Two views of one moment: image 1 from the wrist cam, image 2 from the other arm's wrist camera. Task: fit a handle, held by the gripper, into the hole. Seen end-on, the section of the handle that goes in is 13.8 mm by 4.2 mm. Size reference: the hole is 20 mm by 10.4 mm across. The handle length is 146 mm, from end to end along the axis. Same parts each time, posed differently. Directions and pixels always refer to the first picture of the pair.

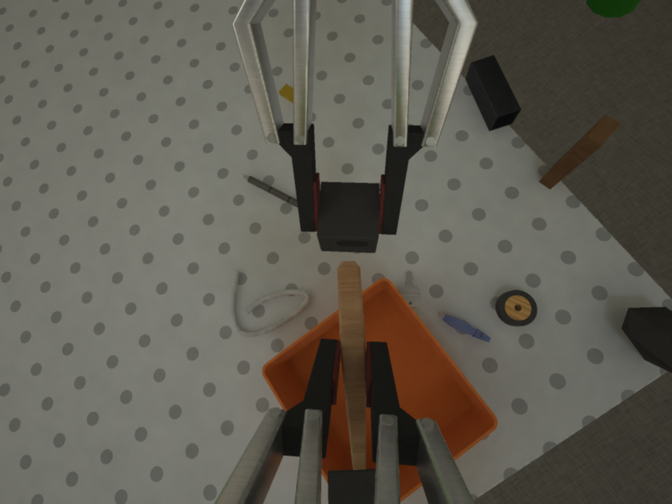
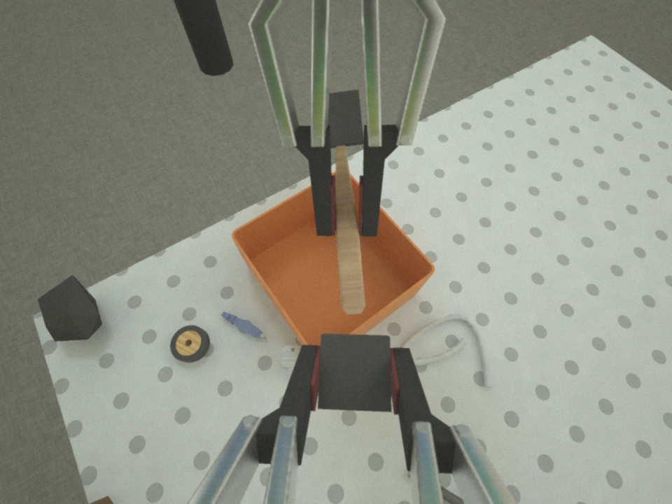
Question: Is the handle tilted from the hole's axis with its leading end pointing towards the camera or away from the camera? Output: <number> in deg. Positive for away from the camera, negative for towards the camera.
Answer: 6
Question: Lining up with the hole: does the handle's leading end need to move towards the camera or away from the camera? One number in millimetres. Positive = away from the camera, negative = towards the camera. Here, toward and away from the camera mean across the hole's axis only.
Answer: 1
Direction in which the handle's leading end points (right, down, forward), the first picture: [-0.03, -0.91, 0.41]

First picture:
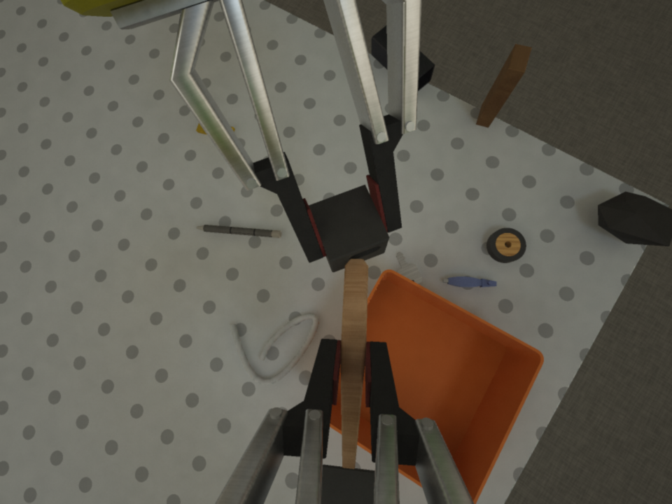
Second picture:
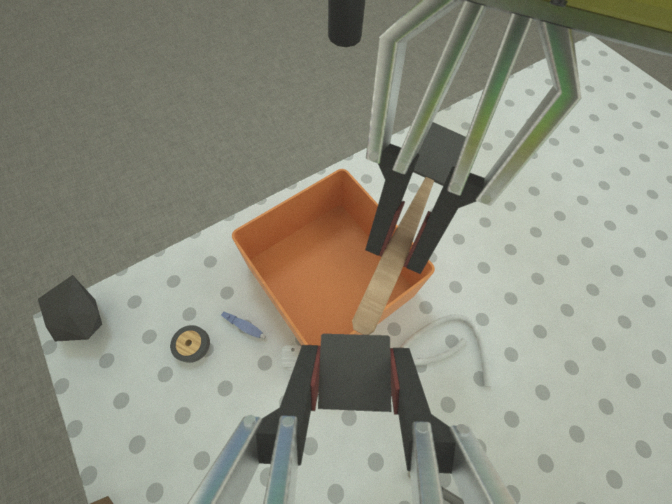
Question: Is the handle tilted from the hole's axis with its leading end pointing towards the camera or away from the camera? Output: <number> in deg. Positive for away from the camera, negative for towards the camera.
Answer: 5
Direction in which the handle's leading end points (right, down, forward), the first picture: [0.06, -0.95, 0.31]

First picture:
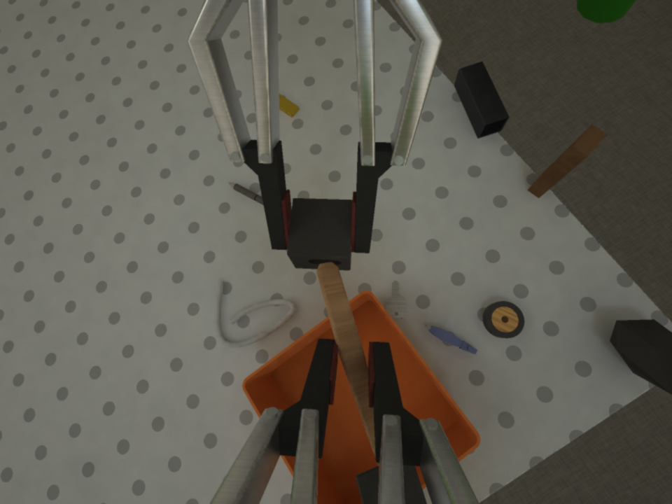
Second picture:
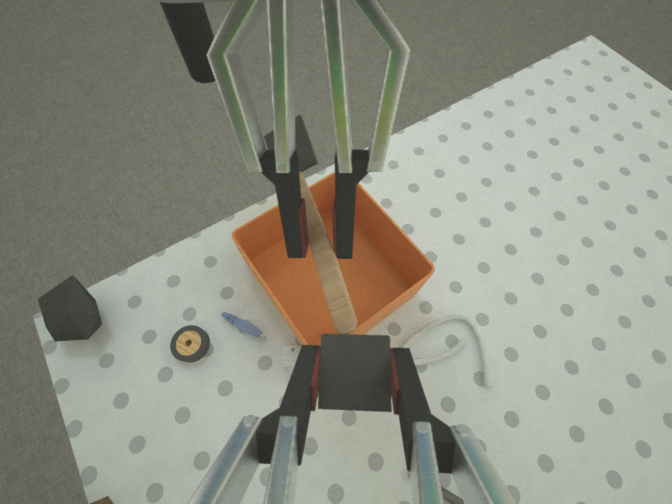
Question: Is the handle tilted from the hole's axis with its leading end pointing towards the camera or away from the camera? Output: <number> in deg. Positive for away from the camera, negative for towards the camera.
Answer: 3
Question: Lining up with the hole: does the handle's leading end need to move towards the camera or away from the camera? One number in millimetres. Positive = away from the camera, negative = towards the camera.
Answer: 2
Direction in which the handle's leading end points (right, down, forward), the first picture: [-0.28, -0.90, 0.33]

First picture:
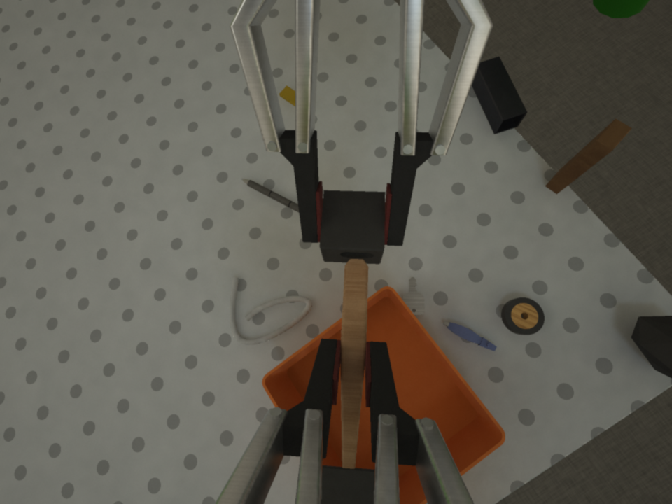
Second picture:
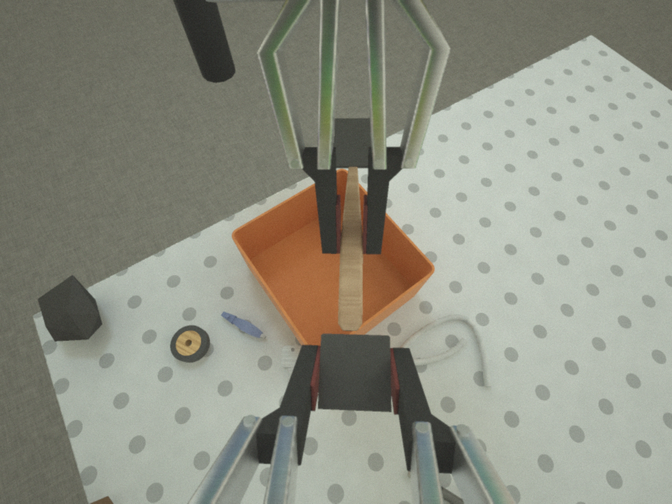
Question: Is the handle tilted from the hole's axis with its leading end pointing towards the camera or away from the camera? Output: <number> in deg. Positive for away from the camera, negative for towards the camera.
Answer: 0
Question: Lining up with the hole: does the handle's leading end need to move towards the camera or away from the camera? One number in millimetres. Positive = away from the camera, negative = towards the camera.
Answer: 0
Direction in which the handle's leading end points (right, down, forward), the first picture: [0.06, -0.95, 0.31]

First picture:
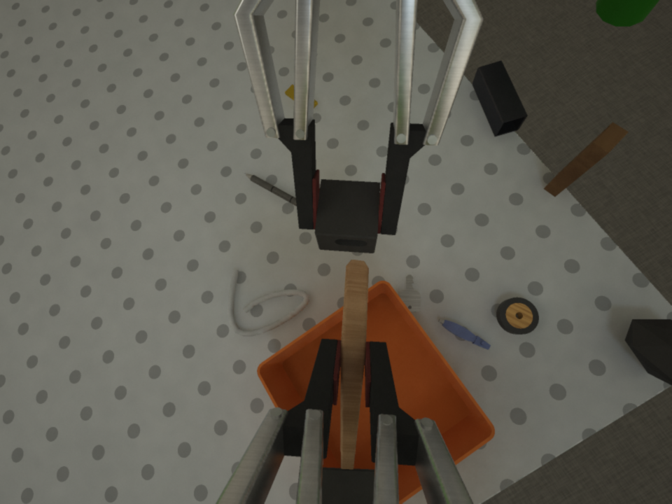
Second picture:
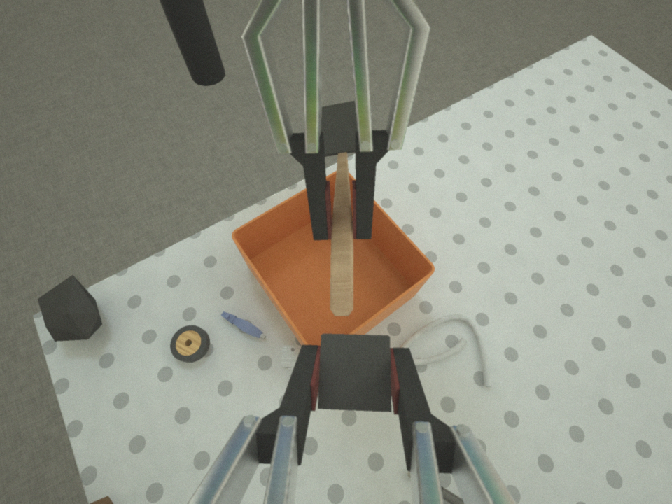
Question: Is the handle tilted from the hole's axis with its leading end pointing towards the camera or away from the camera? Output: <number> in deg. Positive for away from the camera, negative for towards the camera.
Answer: 2
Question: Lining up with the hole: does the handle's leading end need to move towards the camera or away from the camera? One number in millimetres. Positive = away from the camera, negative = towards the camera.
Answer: 0
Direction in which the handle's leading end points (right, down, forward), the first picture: [0.07, -0.93, 0.36]
